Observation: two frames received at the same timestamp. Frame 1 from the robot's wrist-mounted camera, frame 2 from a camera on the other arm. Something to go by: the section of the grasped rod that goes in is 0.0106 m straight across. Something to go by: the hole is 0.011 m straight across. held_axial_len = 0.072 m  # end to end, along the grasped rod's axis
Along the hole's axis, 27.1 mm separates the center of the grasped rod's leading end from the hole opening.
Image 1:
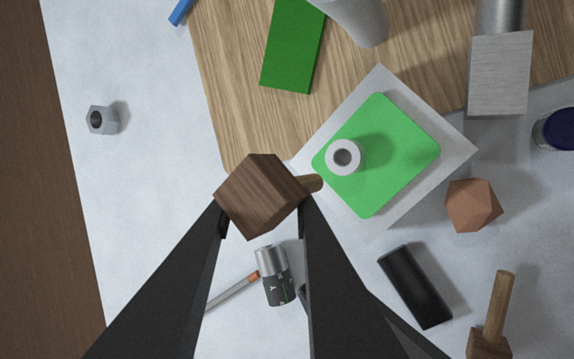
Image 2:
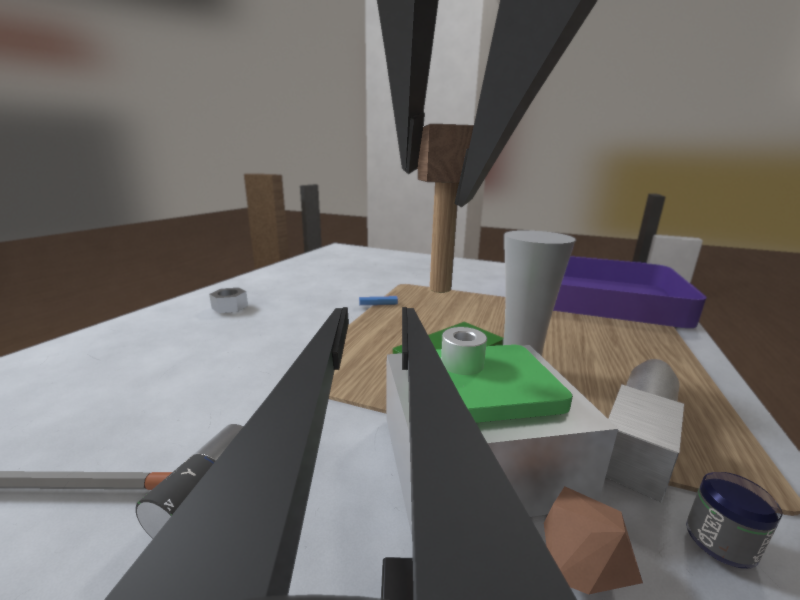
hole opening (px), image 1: (342, 157)
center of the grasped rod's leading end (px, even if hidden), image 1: (314, 182)
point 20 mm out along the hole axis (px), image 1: (333, 158)
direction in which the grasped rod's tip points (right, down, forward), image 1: [0.41, -0.07, 0.91]
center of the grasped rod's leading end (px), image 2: (440, 289)
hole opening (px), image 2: (464, 335)
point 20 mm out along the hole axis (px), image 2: (467, 299)
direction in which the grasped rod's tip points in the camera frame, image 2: [-0.02, 0.94, 0.34]
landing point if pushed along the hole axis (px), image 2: (437, 340)
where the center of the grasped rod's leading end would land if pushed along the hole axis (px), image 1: (329, 178)

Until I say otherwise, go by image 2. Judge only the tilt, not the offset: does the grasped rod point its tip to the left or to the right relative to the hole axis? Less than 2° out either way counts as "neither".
neither

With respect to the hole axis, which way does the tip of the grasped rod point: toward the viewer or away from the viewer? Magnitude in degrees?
1° toward

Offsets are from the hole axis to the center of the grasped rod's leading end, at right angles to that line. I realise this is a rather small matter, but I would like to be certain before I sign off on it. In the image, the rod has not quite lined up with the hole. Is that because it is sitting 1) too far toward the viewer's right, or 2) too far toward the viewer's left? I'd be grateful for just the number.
2

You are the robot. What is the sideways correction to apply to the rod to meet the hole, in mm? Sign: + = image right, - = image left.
+13.6 mm

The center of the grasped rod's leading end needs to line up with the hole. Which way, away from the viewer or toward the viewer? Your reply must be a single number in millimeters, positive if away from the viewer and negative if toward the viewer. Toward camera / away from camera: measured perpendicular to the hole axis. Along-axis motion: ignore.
+8.2

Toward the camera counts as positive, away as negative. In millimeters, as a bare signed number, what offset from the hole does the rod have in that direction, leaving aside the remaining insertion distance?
8.2
